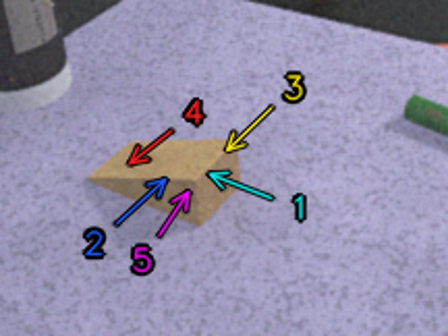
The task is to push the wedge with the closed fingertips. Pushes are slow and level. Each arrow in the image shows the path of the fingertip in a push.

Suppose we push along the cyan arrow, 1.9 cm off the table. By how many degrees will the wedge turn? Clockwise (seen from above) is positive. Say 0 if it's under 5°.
0
